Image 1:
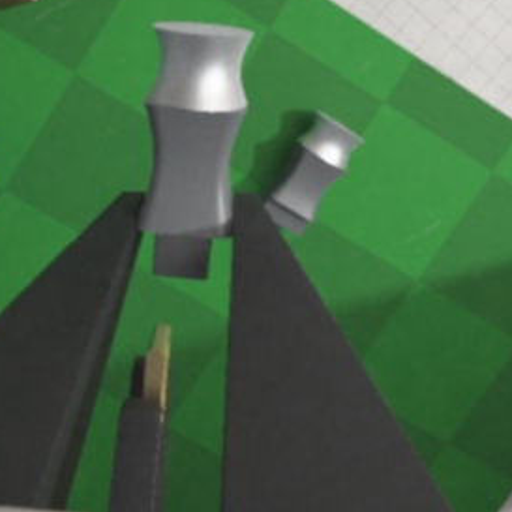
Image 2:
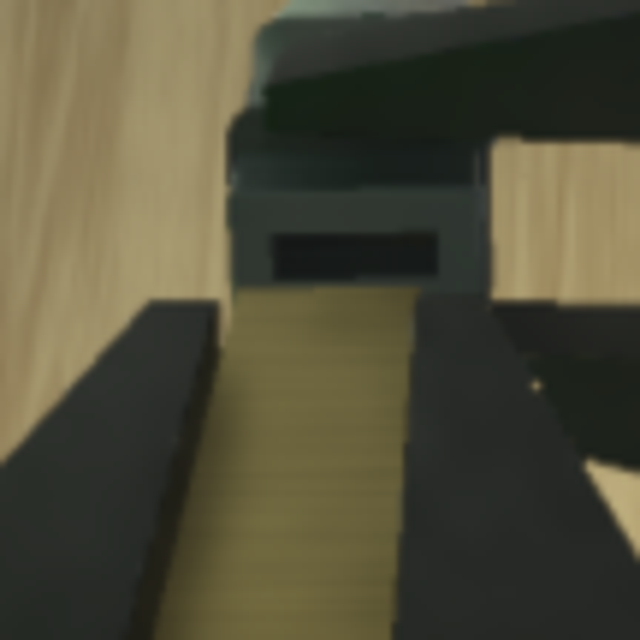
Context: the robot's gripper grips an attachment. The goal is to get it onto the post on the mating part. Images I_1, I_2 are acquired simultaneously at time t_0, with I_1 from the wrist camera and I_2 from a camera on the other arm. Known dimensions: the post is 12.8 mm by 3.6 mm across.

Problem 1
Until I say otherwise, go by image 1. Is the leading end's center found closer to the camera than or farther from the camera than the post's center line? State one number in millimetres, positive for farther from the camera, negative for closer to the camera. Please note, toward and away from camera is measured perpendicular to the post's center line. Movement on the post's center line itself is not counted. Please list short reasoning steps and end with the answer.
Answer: Image 1: leading end at (183, 258), post at (159, 336)
Image 2: leading end at (354, 256), post at (330, 307)
Let g be the gap along the axis, d the offset away from image 1's camera, and s the offset to the right in image 1
s ≈ 3.5 mm
In image 1 it looks 15.2 mm out along the axis: 0.88 g + 0.47 d - 0.01 s = 15.2
In image 2 it looks 1.3 mm across the axis (right is positive): -0.99 d + 0.12 s = 1.3
Solving: g = 17.8 mm, d = -0.9 mm
=> -0.9
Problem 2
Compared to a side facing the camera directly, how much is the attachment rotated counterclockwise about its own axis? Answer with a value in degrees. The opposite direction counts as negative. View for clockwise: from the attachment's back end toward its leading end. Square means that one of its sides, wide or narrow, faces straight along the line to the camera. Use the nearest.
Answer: -3
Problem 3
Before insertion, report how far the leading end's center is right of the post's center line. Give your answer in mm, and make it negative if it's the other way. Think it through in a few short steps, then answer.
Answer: Leading end at (183, 258), post at (159, 336)
Gap along the axis ≈ 17.8 mm
Pushed straight on, it lands at (176, 340)
Its miss has a component of 17.1 px right
Scale that way ≈ 4.82 px/mm
Offset = 17.1 / 4.82 = 3.5 mm
=> 3.5
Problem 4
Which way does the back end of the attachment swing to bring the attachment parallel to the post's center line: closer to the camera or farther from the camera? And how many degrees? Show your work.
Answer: Leading end at (183, 258)
30 mm back along its center line: (196, 114)
If it were straight, that would be at (196, 114)
The difference has a component of 0.0 px closer to the camera
At about 1.02 px/mm, that's 0.0 / 1.02 = 0.0 mm
Its back end leans asin(0.0 / 30) = 0° that way
=> 0°
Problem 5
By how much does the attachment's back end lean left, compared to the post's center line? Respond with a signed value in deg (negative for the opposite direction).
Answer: 0
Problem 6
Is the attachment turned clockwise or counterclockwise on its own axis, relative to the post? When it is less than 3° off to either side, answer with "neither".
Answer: neither
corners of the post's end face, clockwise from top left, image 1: (158, 323), (166, 324), (161, 350), (152, 349)
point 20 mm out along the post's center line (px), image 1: (167, 245)
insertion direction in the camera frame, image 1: [-0.09, 0.98, 0.17]
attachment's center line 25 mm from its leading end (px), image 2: (368, 145)
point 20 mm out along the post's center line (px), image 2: (345, 202)
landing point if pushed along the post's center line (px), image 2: (342, 353)
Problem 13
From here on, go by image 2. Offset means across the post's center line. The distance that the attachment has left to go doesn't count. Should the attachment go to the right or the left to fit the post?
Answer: It should go to the left.
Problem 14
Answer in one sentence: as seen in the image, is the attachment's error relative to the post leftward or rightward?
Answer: Its error is rightward.
